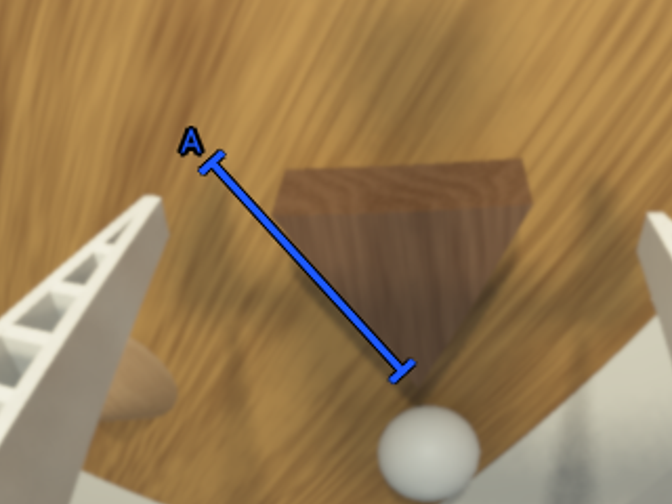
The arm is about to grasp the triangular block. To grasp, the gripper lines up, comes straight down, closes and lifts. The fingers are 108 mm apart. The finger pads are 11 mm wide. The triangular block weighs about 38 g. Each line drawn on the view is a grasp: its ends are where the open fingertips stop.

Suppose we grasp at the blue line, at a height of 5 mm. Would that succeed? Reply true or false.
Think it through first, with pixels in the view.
Open fingertips: [211, 162] and [402, 371]
Way in: clear.
Between the pads: nothing. They close 6 mm to the side of it.
Answer: false
